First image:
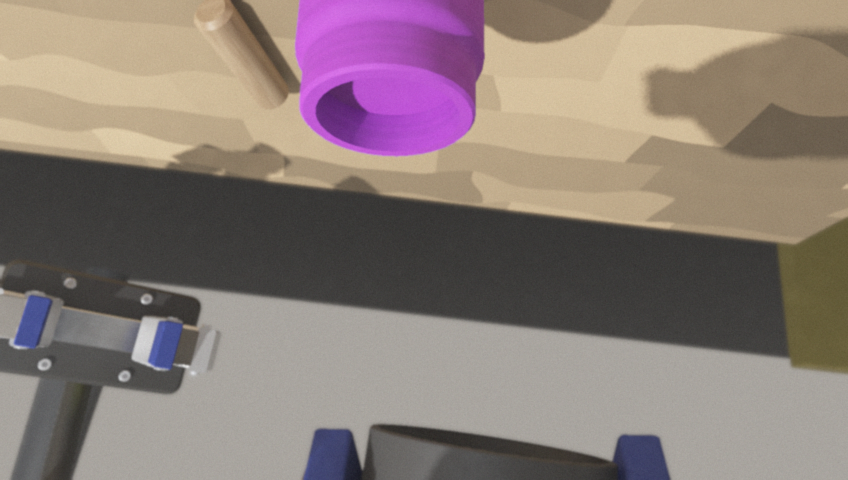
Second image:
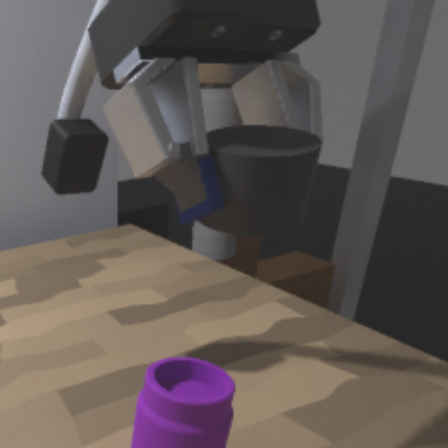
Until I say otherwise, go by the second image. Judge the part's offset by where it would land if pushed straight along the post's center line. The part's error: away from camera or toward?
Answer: Away from the camera.

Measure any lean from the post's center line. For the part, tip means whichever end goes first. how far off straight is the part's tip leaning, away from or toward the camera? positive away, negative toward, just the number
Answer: +8°

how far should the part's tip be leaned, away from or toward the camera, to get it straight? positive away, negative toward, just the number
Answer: -8°

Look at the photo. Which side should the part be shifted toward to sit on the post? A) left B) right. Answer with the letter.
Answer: A

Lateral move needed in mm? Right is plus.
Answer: -10 mm

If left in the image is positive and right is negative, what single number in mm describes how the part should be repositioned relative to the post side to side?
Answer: +10 mm

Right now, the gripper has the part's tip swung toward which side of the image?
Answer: Right

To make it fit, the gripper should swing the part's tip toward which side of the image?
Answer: Left

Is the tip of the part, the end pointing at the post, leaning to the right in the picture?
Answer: Yes
